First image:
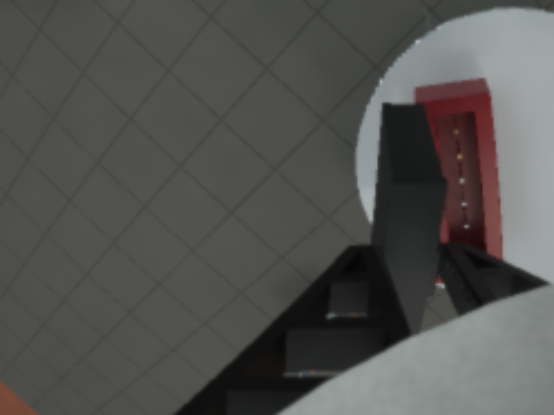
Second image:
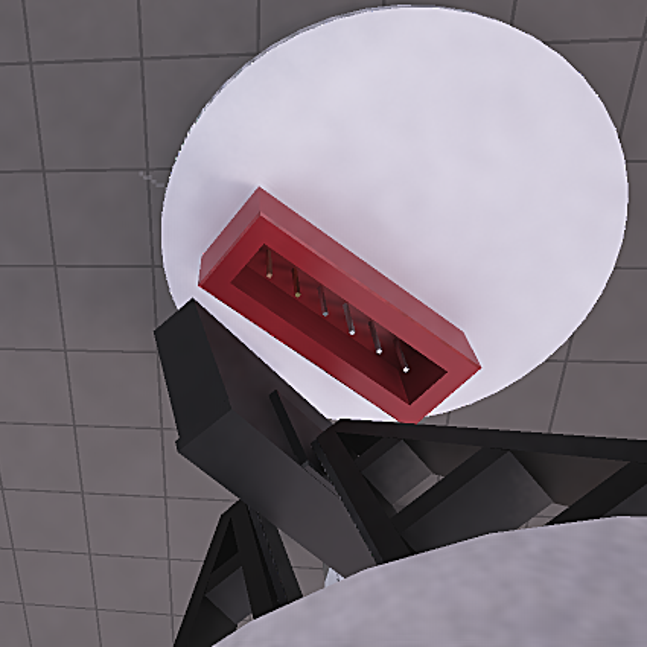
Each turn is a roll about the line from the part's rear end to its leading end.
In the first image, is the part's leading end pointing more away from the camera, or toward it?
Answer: Away

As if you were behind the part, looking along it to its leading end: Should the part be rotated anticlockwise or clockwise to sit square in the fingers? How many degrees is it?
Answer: Clockwise, 3°

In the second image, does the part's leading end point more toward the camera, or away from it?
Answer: Away

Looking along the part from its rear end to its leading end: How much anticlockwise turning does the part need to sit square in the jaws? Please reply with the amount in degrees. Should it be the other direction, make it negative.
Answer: -3

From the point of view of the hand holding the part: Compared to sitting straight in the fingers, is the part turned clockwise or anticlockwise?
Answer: Anticlockwise
